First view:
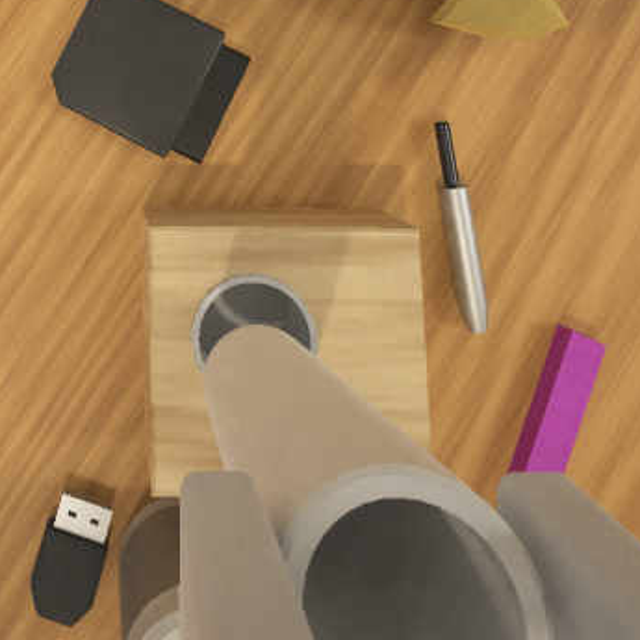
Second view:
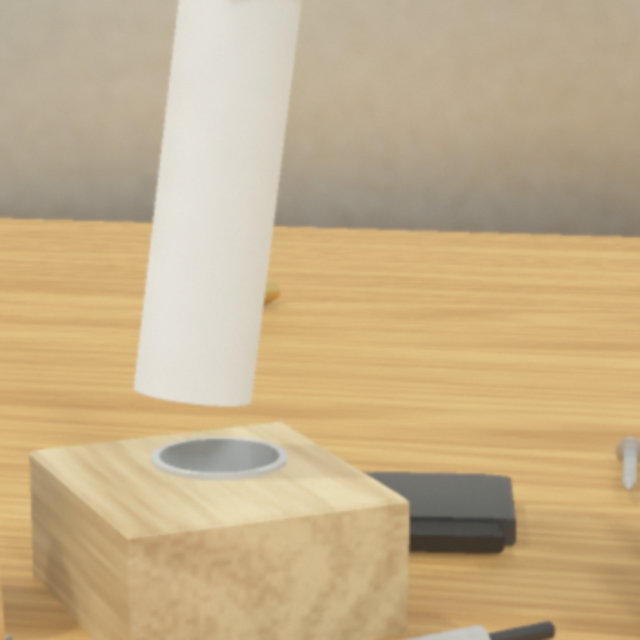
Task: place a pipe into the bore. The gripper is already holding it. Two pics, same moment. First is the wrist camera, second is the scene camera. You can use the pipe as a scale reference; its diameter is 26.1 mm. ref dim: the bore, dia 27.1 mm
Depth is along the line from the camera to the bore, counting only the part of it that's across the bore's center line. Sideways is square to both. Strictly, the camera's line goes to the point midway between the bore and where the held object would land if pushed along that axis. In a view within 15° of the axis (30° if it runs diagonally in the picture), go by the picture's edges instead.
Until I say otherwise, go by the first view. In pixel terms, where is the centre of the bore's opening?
x=254, y=340
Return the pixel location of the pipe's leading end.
x=261, y=387
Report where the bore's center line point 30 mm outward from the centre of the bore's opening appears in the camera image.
x=283, y=388
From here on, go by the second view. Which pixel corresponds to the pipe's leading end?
x=192, y=394
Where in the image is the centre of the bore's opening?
x=219, y=455
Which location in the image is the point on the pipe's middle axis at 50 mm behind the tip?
x=219, y=169
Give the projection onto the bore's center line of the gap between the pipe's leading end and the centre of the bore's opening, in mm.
14.2 mm
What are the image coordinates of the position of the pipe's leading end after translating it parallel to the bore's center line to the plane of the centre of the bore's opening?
x=193, y=456
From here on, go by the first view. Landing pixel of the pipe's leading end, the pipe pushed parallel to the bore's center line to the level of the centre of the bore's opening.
x=249, y=365
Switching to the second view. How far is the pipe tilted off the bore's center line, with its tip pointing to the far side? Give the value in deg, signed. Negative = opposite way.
-7
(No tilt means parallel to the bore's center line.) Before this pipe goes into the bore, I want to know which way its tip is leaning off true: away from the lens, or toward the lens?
Toward the lens
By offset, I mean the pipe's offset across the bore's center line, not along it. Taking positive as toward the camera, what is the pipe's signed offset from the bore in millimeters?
+0.7 mm
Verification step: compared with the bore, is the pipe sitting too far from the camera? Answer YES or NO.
NO
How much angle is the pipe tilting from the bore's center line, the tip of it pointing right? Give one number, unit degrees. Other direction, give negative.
-7
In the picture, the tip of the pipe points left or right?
left
